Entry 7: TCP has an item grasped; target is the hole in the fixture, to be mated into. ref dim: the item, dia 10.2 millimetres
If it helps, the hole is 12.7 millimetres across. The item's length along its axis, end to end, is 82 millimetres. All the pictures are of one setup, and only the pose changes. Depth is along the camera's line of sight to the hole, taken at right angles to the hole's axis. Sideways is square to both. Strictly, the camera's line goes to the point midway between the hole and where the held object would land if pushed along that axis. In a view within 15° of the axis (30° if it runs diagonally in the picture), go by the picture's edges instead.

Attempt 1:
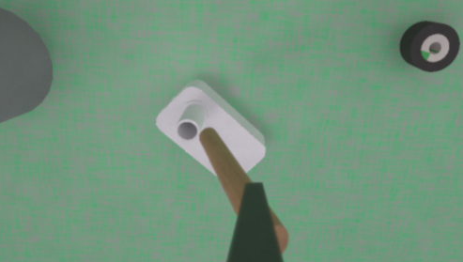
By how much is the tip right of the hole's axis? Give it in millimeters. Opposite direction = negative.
12.6

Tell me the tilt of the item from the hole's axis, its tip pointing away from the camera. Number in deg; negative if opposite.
16

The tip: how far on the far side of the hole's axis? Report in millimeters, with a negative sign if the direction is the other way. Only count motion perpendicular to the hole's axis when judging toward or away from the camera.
-13.8

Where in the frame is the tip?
(208, 136)

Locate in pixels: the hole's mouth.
(187, 130)

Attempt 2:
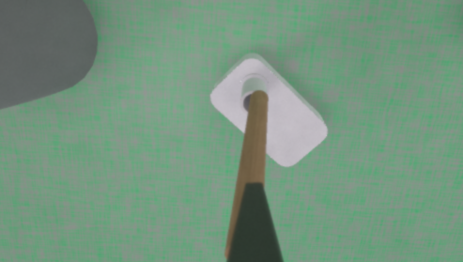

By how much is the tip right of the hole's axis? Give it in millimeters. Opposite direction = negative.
3.1

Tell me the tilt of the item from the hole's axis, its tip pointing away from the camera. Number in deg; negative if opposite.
-8

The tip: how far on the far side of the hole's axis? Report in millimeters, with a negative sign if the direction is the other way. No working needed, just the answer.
-4.2

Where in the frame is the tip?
(259, 98)

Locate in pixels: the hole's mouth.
(254, 103)

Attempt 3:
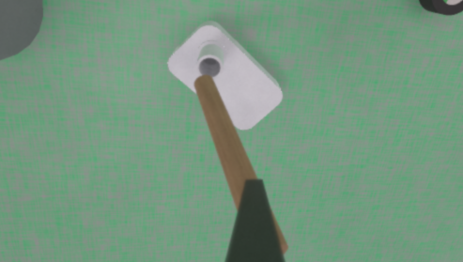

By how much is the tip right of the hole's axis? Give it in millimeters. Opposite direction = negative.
-1.7

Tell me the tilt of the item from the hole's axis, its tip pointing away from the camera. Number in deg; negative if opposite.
-11

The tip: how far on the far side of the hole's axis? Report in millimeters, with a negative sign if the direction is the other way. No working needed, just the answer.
0.8

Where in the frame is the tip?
(203, 82)

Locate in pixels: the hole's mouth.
(209, 67)

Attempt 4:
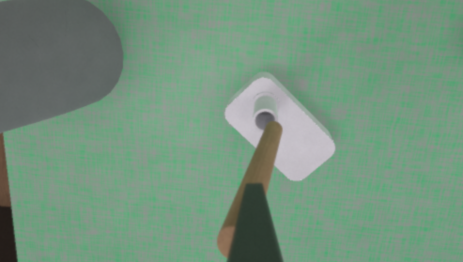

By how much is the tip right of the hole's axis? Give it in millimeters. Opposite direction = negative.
5.1

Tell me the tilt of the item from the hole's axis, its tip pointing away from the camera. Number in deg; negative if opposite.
6

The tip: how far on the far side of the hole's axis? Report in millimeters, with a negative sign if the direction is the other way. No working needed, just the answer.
0.1

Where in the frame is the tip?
(273, 129)

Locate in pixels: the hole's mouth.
(265, 121)

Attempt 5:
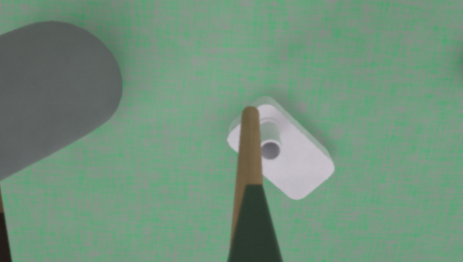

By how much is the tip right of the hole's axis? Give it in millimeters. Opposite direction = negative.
-10.6

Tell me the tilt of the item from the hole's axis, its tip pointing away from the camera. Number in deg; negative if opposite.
0

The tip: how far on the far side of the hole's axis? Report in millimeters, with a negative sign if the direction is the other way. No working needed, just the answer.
-30.7

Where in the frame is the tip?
(250, 114)

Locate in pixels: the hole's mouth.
(270, 150)

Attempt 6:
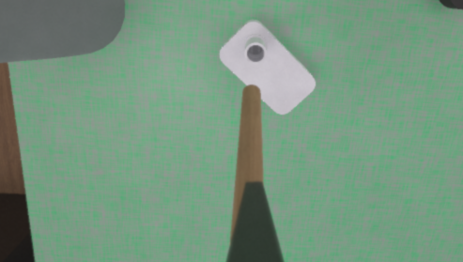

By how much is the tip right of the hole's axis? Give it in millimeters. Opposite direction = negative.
-3.1

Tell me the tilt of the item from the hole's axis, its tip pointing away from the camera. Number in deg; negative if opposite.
-11

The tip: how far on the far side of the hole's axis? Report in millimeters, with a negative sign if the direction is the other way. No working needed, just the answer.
10.9

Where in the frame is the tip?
(251, 92)

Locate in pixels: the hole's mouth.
(255, 53)

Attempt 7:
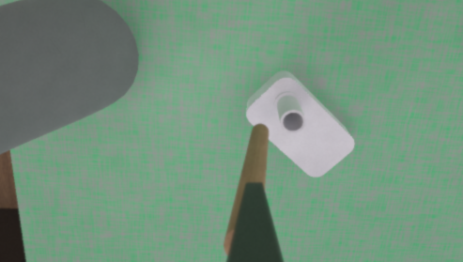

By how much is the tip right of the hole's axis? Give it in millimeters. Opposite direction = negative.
-20.5

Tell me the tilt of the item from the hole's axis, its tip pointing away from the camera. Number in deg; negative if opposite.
10

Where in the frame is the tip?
(260, 132)

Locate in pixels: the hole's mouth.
(293, 121)

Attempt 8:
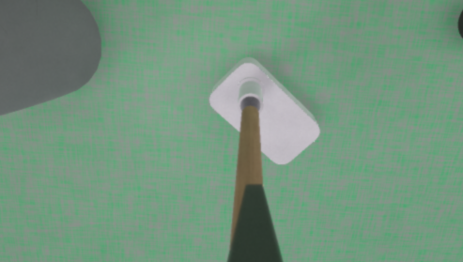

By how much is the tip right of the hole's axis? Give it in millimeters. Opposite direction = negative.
0.0

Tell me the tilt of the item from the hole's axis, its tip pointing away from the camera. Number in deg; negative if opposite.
0

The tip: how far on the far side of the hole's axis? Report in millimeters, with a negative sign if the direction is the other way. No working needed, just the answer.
0.0

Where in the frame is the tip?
(250, 114)

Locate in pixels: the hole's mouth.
(250, 105)
